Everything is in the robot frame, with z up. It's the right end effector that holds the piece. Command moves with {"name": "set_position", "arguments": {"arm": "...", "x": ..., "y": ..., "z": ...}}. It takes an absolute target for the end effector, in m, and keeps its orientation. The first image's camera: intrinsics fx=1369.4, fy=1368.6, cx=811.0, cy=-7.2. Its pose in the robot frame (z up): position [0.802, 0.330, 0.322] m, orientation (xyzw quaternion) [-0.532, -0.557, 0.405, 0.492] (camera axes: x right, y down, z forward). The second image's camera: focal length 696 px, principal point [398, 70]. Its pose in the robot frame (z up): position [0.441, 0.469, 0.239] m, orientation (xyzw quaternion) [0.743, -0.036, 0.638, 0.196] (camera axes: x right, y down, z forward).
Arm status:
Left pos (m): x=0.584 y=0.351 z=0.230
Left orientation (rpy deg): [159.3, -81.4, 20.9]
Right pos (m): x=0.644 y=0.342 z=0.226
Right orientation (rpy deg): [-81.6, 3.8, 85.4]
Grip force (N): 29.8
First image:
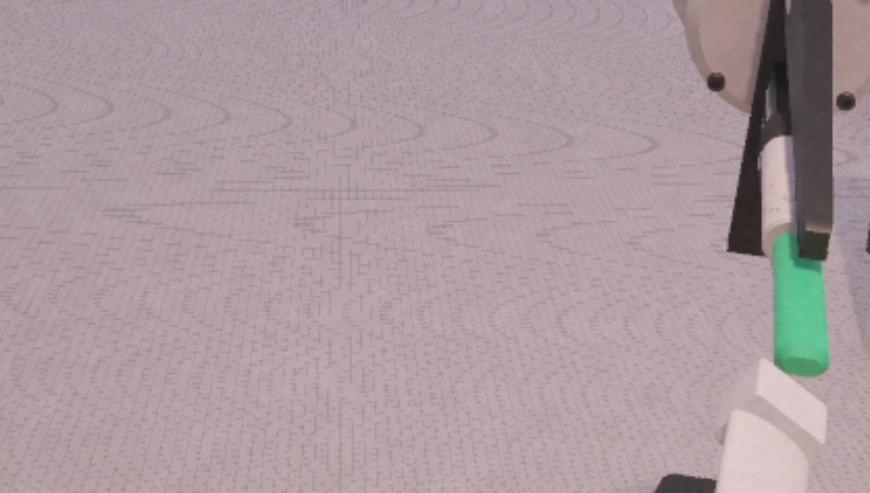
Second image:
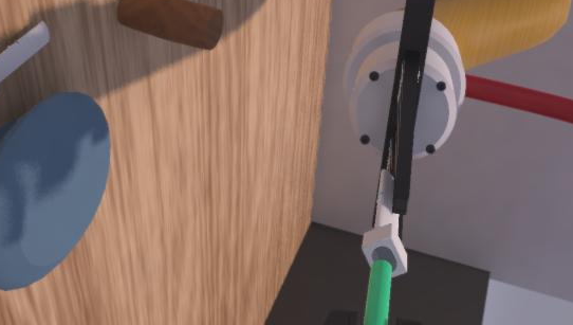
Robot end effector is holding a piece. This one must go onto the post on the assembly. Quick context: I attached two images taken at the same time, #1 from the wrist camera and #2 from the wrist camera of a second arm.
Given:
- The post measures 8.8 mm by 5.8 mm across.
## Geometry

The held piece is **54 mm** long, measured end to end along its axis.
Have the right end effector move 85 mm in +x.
{"name": "set_position", "arguments": {"arm": "right", "x": 0.729, "y": 0.342, "z": 0.226}}

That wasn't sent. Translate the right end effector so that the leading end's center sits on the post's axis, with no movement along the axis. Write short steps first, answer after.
Now at x=0.644 y=0.342 z=0.226
Move by x=0.000 y=0.004 z=-0.001
x: 0.644 + 0.000 = 0.644
y: 0.342 + 0.004 = 0.346
z: 0.226 - 0.001 = 0.225
Answer: {"name": "set_position", "arguments": {"arm": "right", "x": 0.644, "y": 0.346, "z": 0.225}}
